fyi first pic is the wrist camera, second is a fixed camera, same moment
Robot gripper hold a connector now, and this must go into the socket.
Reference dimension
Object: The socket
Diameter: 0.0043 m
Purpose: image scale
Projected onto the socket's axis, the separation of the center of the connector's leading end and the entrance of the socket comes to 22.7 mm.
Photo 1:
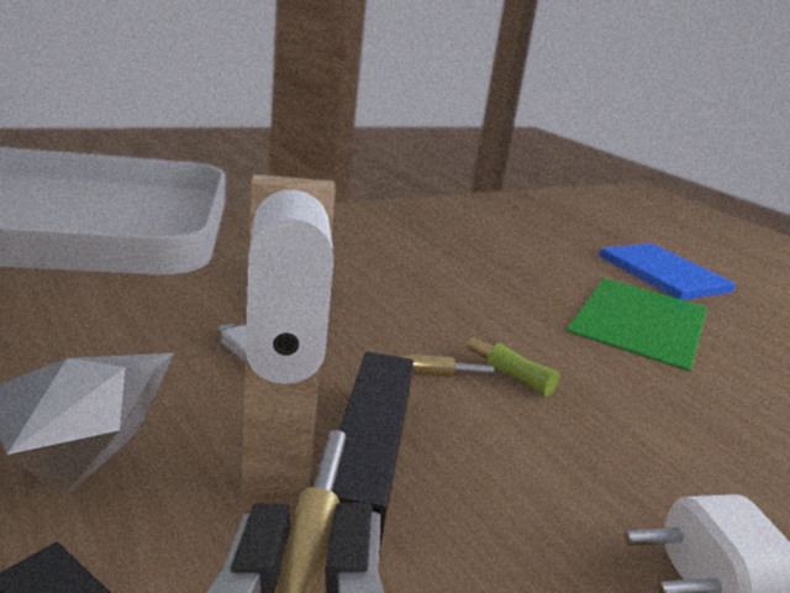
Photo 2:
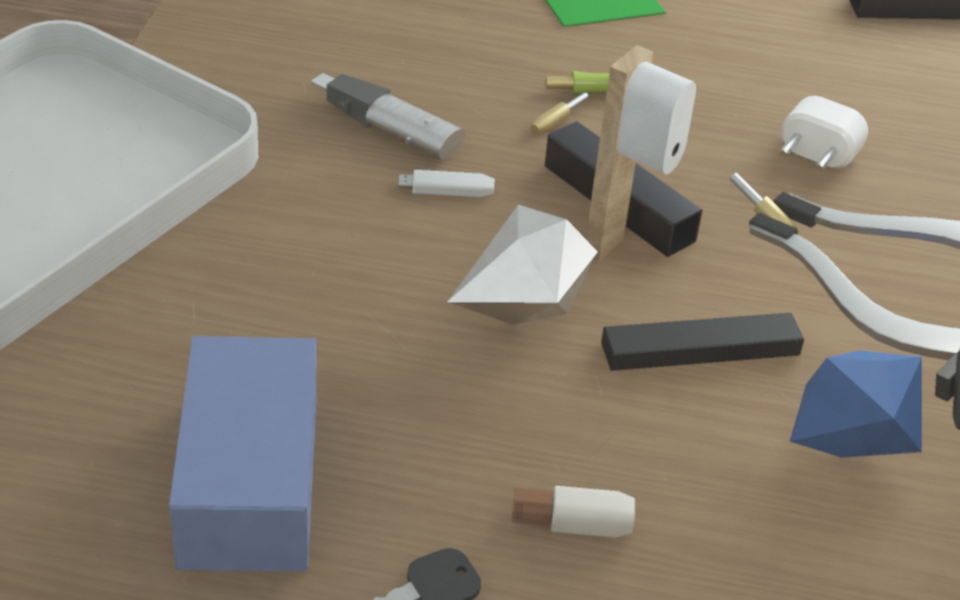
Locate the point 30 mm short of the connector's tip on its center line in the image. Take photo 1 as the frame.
[305, 551]
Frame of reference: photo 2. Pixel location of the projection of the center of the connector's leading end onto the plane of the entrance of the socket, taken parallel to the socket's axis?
[686, 155]
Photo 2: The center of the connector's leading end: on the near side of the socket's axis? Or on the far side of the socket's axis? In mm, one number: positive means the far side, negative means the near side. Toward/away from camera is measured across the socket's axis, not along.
16.1
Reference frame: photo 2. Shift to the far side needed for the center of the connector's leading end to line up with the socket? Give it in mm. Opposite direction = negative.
-16.1
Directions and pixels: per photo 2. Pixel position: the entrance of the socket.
[675, 149]
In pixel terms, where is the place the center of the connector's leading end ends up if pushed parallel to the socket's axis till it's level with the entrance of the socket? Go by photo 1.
[332, 380]
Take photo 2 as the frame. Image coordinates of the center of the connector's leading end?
[732, 176]
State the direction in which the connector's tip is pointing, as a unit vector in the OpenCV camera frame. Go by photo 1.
[0.14, -0.60, 0.78]
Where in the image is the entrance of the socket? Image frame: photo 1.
[286, 344]
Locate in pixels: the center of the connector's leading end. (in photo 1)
[337, 434]
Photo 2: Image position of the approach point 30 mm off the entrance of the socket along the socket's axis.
[737, 177]
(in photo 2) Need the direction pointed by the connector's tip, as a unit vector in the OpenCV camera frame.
[-0.61, -0.70, 0.38]
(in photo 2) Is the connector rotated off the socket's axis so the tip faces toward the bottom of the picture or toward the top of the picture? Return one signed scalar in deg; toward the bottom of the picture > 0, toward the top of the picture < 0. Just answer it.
-19
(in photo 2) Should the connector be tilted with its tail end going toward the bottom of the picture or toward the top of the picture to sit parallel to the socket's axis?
up
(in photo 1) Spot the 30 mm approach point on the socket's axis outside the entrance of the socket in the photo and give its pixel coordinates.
[285, 415]
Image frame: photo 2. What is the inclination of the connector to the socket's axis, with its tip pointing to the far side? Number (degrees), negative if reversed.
3
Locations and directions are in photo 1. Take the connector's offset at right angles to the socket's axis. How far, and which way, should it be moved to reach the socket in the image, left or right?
11.3 mm left
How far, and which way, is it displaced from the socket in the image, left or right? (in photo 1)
11.3 mm right
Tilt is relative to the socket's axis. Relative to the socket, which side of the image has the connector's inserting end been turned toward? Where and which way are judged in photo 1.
Right
